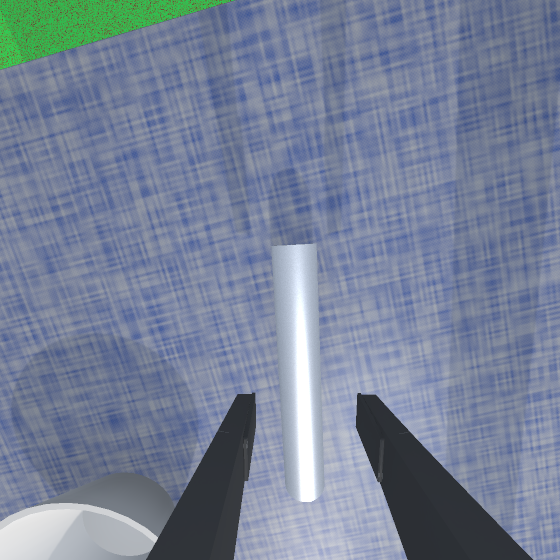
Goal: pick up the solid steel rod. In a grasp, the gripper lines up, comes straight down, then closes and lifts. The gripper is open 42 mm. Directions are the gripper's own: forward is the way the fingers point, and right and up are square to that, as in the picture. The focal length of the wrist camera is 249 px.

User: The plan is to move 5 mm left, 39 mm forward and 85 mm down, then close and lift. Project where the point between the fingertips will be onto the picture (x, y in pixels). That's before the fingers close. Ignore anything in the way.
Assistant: (289, 492)

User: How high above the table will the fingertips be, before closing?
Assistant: 7 mm

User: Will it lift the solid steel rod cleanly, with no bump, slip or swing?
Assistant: No.
